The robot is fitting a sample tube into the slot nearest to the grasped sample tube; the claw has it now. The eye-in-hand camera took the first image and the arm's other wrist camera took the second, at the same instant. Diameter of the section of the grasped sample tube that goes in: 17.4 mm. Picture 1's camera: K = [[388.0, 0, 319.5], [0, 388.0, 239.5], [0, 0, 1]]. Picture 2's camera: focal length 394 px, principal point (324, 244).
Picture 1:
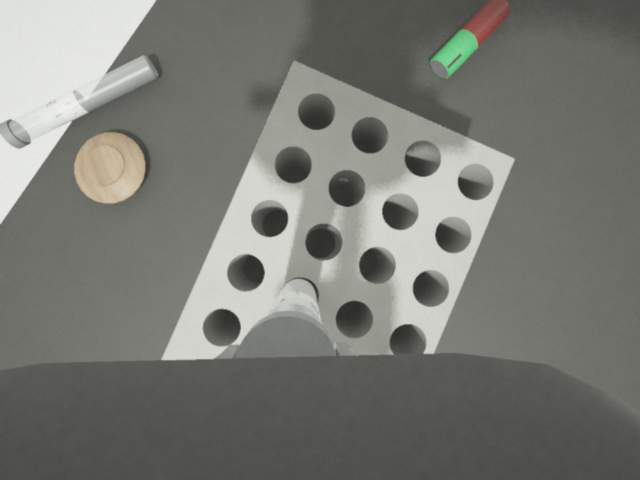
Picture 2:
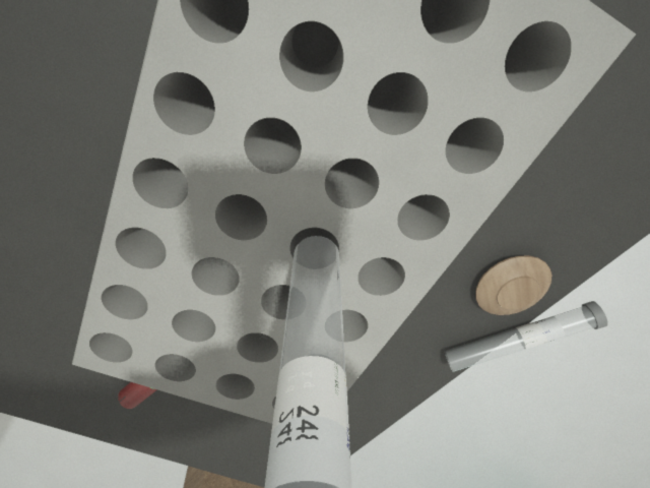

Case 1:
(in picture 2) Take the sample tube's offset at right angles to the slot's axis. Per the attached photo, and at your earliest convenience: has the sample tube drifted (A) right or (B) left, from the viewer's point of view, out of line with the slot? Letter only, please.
A
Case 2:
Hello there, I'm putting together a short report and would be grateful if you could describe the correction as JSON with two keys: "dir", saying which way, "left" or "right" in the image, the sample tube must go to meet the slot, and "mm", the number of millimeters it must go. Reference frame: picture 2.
{"dir": "left", "mm": 1}
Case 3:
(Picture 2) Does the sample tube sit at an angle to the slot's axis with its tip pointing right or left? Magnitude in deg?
0°
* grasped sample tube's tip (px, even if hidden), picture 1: (298, 295)
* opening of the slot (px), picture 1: (300, 296)
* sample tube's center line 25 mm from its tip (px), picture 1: (297, 302)
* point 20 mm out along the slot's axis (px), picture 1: (299, 301)
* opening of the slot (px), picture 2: (314, 248)
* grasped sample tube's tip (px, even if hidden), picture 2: (316, 254)
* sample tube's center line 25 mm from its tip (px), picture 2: (315, 295)
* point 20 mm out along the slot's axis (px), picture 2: (313, 279)
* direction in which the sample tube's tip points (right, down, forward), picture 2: [0.00, -0.52, 0.85]
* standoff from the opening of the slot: 3 mm
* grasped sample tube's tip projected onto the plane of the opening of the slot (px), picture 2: (316, 250)
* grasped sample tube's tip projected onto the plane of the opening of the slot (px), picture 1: (298, 295)
